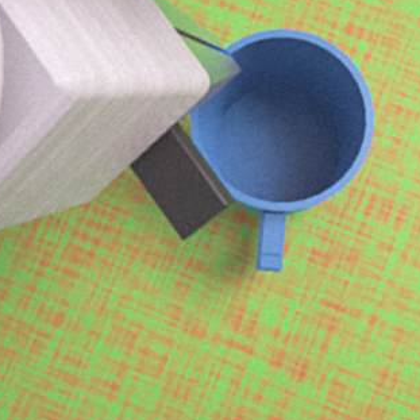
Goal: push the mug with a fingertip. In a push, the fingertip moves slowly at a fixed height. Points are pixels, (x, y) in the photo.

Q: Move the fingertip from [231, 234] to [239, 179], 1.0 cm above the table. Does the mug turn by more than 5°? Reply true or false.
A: true
